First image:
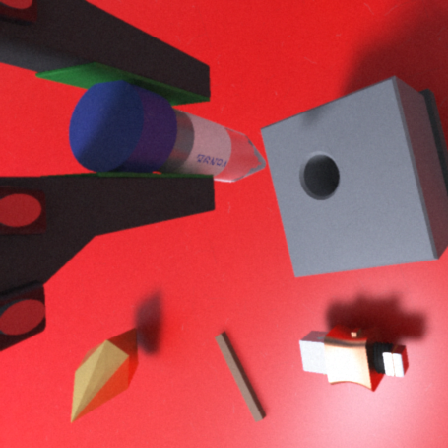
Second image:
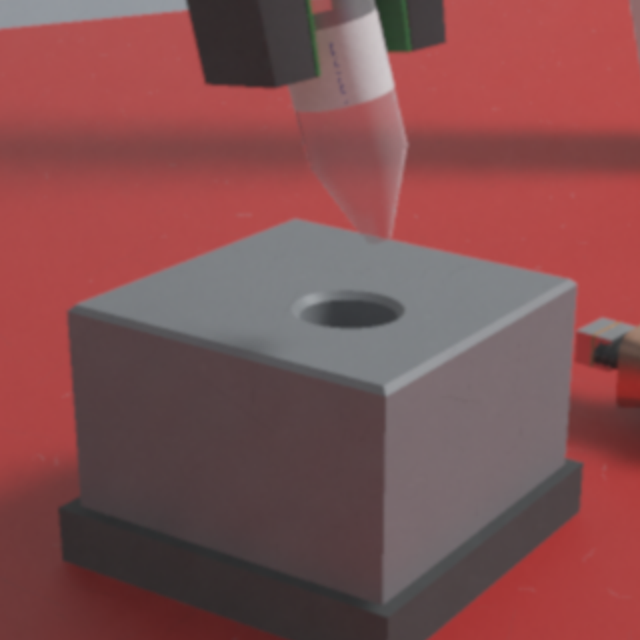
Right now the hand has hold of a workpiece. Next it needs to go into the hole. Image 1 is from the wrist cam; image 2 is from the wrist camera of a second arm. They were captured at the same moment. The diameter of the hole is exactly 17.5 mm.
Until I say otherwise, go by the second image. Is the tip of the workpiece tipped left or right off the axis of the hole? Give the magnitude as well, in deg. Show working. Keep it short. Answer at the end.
Tip at (379, 239)
30 mm back along its center line: (335, 61)
If it were straight, that would be at (381, 57)
The difference has a component of 46.5 px left
At about 6.34 px/mm, that's 46.5 / 6.34 = 7.3 mm
Its rear end leans asin(7.3 / 30) = 14° that way, so its tip points right
Final answer: 14 degrees right

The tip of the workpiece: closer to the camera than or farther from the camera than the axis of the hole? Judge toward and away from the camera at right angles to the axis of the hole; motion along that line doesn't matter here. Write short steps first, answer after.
The second image: tip at (379, 239), hole at (348, 309)
The first image: tip at (261, 163), hole at (319, 175)
Let g be the gap along the axis, d the offset away from the second image's camera, and s the offset to the right in the second image
s ≈ 5.1 mm
In the second image it looks 11.6 mm out along the axis: 0.94 g + 0.34 d = 11.6
In the first image it looks 20.3 mm out along the axis: 0.59 g - 0.54 d + 0.6 s = 20.3
Solving: g = 17.1 mm, d = -13.2 mm
Final answer: closer
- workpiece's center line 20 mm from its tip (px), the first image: (218, 153)
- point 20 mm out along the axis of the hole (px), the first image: (284, 179)
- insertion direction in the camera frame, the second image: [-0.05, 0.90, 0.43]
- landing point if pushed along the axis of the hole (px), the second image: (377, 335)
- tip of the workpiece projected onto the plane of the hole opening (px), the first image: (292, 163)

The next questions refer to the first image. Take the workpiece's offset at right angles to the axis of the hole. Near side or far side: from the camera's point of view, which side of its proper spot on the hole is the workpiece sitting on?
Far side

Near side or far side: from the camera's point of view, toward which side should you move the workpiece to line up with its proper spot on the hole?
Near side
